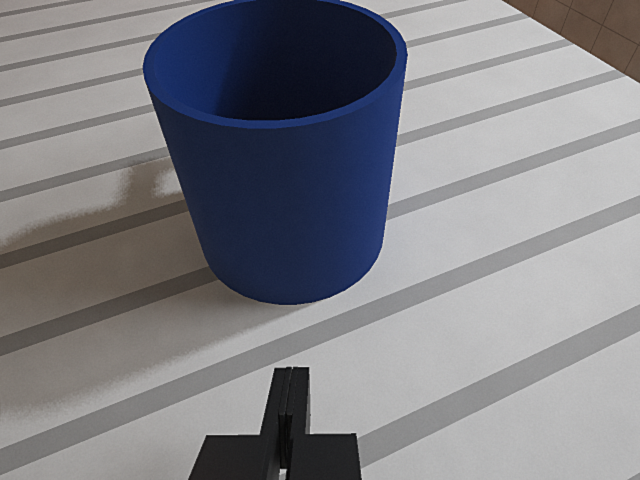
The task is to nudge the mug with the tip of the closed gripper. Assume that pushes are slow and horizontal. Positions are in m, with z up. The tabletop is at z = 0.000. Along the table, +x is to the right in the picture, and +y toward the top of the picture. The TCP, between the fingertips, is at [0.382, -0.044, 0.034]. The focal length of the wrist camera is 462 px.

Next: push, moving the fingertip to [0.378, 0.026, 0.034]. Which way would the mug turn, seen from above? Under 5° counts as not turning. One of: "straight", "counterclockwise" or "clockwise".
straight

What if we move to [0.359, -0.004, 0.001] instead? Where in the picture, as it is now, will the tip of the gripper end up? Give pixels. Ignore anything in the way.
[244, 326]

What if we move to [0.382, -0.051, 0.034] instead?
[292, 412]
